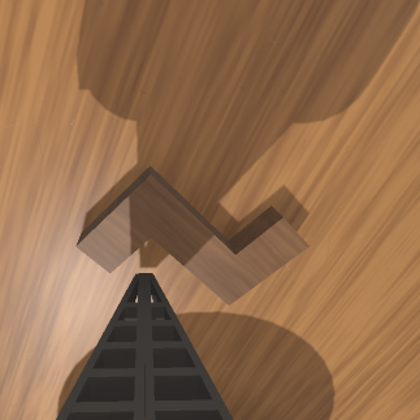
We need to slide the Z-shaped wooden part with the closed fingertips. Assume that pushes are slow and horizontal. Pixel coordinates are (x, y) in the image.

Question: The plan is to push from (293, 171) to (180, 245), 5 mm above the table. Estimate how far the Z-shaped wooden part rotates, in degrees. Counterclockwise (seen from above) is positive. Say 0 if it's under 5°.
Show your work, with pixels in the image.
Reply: In the image, it goes mostly left.
The center of mass is at (191, 239).
The push's line passes through the center of mass.
Pushing left, through the center of mass, slides it with almost no turn.
Answer: 0
